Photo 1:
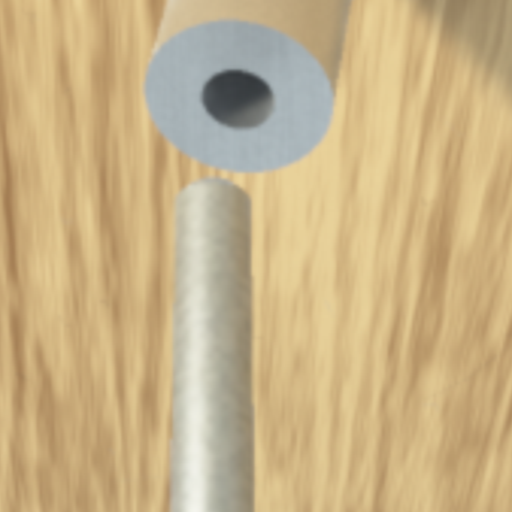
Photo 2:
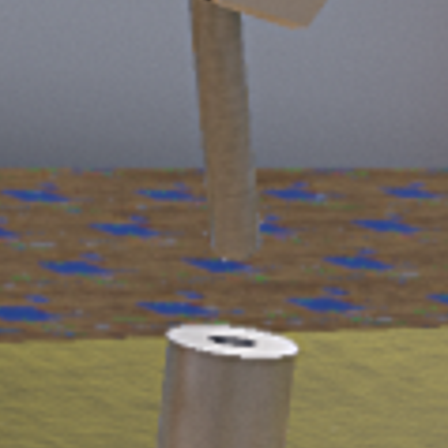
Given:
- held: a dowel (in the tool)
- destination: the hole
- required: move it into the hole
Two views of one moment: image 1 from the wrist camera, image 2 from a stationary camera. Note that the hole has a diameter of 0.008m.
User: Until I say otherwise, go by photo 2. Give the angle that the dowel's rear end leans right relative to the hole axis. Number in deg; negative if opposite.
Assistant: -10
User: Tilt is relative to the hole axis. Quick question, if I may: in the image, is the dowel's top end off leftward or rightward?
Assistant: It is off 10° leftward.
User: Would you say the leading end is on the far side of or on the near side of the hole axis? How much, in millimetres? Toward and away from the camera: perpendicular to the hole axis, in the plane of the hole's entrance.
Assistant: far side, 0.1 mm
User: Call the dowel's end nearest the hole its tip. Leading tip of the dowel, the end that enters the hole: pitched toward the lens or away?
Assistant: Away
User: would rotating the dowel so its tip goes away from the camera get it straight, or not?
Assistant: no
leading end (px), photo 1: (212, 189)
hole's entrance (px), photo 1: (238, 99)
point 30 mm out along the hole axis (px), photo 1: (192, 299)
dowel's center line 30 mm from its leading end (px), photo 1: (212, 470)
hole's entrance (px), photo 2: (232, 341)
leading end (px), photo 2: (237, 254)
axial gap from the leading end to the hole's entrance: 13.9 mm
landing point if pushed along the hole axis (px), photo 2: (227, 340)
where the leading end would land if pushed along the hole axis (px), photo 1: (233, 103)
